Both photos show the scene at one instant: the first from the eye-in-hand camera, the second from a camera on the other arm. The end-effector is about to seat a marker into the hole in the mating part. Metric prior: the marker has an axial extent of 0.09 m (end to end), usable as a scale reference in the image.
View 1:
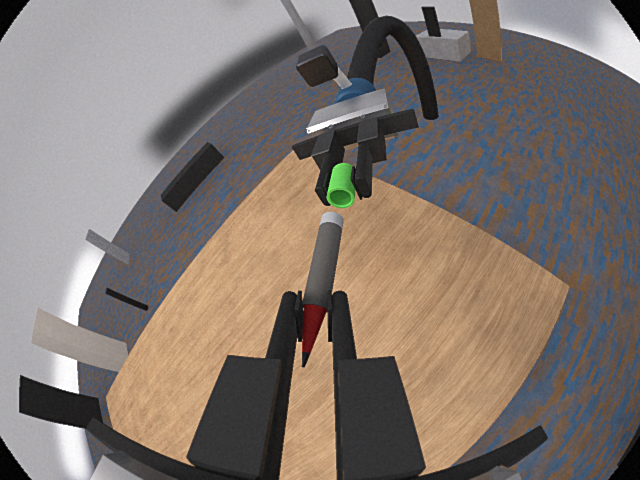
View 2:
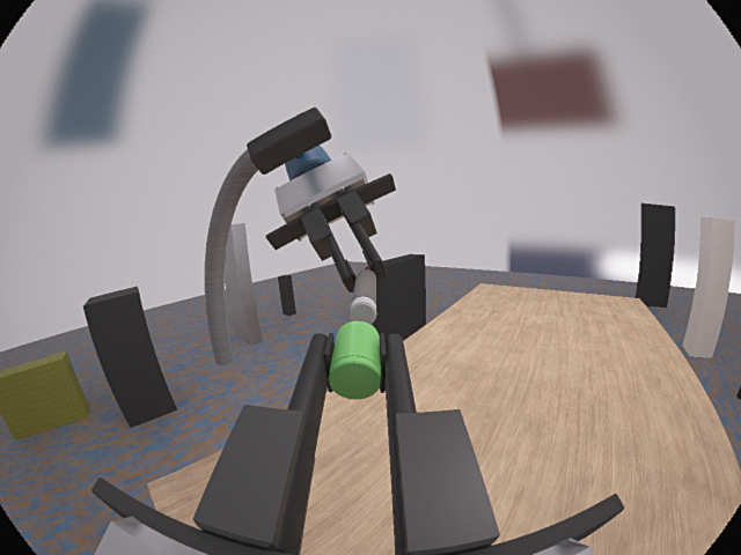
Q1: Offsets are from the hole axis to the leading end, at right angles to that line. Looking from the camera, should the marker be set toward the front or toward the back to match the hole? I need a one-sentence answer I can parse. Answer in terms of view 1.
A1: It should be set toward the back.
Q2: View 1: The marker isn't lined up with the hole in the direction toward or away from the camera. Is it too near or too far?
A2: Too near
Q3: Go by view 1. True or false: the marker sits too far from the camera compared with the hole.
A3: False
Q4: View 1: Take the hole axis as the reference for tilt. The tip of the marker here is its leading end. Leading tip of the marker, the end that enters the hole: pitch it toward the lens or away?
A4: Away
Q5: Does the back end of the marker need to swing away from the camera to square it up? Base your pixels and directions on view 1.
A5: No
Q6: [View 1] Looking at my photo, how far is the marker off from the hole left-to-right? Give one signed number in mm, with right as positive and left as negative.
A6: -3 mm
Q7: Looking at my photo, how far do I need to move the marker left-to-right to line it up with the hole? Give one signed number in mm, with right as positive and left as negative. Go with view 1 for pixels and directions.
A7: +3 mm
